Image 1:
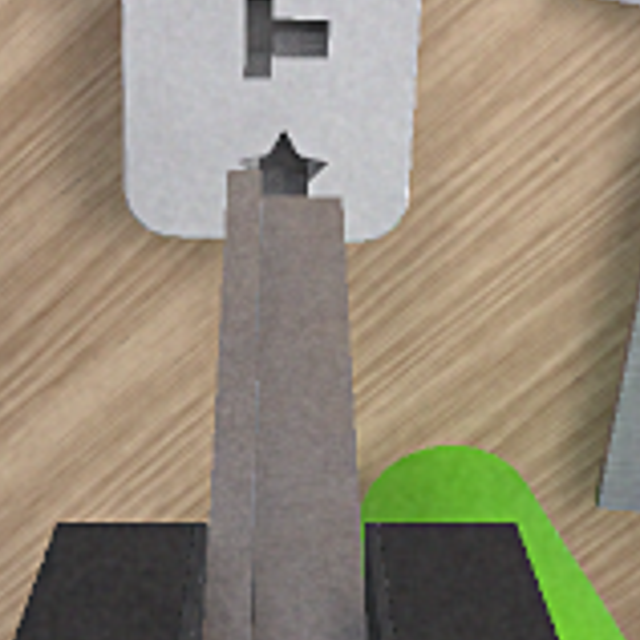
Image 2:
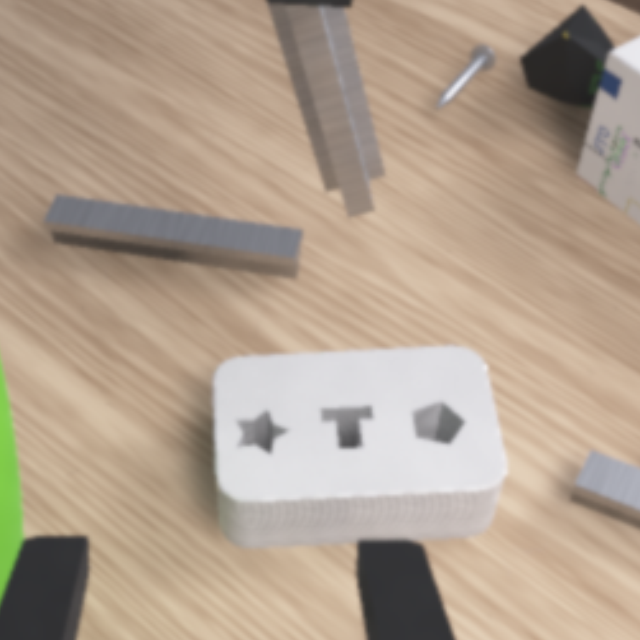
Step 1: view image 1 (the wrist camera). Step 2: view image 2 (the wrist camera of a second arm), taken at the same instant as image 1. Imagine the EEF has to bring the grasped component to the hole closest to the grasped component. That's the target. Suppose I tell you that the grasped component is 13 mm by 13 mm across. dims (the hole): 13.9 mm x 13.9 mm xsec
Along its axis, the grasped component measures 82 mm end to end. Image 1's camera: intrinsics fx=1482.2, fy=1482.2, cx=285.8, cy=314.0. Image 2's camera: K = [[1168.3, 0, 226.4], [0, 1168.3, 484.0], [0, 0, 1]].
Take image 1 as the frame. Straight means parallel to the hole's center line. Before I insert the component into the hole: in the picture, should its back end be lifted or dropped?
Lifted

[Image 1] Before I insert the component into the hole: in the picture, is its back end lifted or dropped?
Dropped

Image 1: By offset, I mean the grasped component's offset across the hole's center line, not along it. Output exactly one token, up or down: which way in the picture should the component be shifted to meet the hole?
up

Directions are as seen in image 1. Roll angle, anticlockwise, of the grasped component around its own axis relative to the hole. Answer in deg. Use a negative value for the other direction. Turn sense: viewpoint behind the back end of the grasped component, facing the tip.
2

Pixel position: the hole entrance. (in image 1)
(286, 38)

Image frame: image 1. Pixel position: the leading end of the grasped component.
(285, 217)

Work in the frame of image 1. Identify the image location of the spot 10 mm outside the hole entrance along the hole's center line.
(286, 53)

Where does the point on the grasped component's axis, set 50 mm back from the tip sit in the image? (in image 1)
(286, 539)

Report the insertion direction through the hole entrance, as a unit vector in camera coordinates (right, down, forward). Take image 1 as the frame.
[0.00, -0.40, 0.92]

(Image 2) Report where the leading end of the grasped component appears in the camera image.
(357, 193)

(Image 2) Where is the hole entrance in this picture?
(348, 427)

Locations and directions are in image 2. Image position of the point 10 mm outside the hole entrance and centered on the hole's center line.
(350, 403)

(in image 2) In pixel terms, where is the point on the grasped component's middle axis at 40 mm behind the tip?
(312, 33)

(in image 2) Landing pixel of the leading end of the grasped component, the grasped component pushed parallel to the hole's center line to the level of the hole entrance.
(340, 427)

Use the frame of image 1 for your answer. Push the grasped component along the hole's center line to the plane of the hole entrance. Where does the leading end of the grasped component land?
(285, 51)

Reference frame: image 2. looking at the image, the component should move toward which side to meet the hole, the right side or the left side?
the right side

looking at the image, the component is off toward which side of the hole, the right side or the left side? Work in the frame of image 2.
the left side
